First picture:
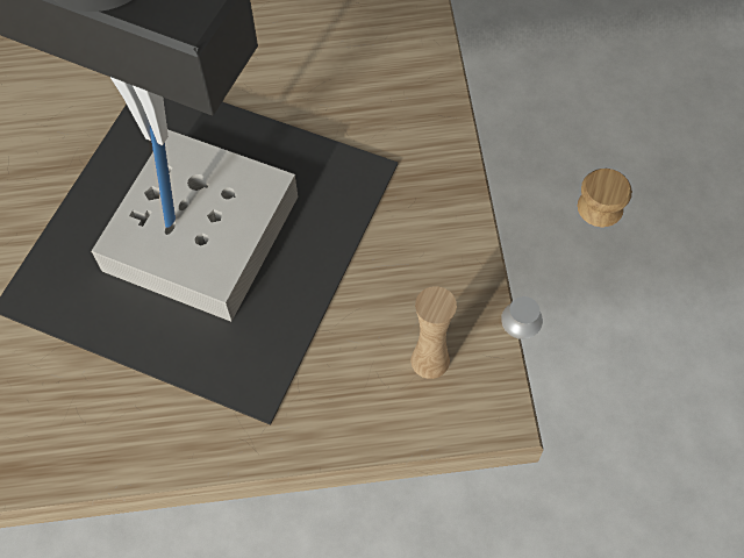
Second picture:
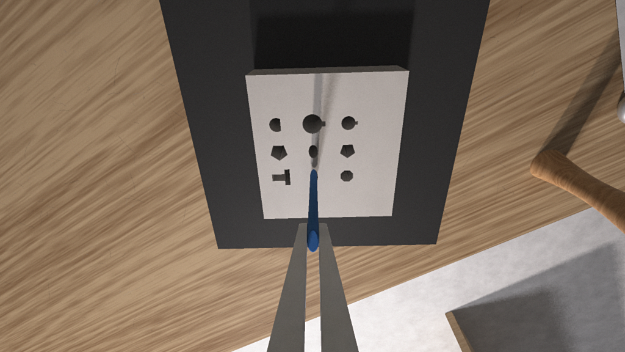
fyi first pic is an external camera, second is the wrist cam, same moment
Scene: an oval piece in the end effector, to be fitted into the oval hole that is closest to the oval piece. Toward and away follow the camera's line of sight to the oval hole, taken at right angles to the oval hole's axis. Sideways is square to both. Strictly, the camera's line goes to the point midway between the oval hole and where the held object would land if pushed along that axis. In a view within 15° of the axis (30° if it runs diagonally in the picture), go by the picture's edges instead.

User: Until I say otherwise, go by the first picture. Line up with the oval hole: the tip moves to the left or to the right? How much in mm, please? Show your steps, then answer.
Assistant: Tip at (170, 222), oval hole at (170, 227)
Gap along the axis ≈ 3.5 mm
Pushed straight in, it lands at (171, 225)
Its miss has a component of 2.2 px to the right
Scale that way ≈ 1.52 px/mm
Offset = 2.2 / 1.52 = 1.4 mm
Final answer: left, 1.4 mm
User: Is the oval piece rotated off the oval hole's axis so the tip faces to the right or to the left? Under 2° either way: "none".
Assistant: left
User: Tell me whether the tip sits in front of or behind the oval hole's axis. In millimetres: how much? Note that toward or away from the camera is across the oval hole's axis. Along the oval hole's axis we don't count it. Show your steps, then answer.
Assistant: The first picture: tip at (170, 222), oval hole at (170, 227)
The second picture: tip at (313, 176), oval hole at (313, 176)
Let g be the gap along the axis, d the offset away from the first picture's camera, and s the offset to the right in the first picture
s ≈ 1.4 mm
In the first picture it looks 3.3 mm out along the axis: 0.53 g + 0.84 d = 3.3
In the second picture it looks -0.3 mm out along the axis: 0.46 g - 0.61 d - 0.65 s = -0.3
Solving: g = 3.6 mm, d = 1.7 mm
Final answer: behind, 1.7 mm
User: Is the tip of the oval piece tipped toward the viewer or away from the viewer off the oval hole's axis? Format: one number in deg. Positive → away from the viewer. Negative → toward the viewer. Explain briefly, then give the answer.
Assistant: If it were straight, the oval piece would be seen about 33° from end-on
It's seen about 41° from end-on
Its back end leans 41 - 33 = 8° away from the viewer, so its tip points toward the viewer
Final answer: -8
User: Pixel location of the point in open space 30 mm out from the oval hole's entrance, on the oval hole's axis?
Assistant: (161, 204)
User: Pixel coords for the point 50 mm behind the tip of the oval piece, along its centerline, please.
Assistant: (162, 170)
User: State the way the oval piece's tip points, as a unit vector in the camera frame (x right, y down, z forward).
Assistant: [-0.06, 0.60, 0.80]
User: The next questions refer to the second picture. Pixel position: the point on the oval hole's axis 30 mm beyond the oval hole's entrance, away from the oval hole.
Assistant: (314, 198)
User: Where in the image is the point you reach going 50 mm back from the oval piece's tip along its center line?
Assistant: (313, 203)
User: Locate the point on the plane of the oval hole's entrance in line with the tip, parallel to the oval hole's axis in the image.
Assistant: (313, 174)
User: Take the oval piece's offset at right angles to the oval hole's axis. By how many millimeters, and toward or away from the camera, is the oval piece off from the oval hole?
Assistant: 2.2 mm toward the camera.
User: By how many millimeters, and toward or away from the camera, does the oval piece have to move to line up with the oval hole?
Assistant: 2.2 mm away from the camera.
